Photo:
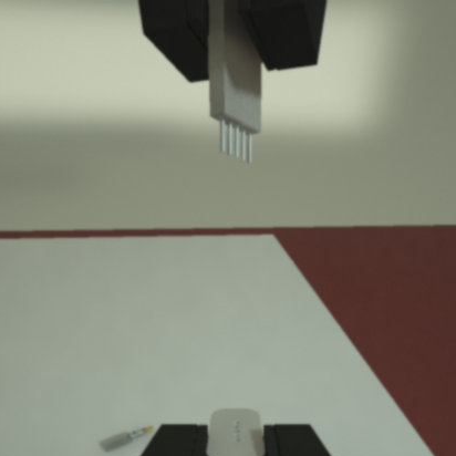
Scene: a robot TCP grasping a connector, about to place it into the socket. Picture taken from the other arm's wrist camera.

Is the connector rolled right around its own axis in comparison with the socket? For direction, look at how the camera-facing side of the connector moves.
No

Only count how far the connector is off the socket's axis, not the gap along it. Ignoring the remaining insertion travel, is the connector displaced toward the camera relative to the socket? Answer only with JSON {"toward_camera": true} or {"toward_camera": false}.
{"toward_camera": false}

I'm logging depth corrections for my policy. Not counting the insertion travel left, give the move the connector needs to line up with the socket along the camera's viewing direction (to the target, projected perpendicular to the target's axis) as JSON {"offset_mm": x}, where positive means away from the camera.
{"offset_mm": -8.0}

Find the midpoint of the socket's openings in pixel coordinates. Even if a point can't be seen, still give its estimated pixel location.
(236, 430)

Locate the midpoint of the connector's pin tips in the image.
(236, 157)

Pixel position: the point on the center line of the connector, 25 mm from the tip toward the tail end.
(236, 8)

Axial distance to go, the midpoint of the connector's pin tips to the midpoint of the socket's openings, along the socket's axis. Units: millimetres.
59.0 mm

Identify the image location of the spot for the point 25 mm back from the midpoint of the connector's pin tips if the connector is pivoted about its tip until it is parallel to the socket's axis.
(236, 8)
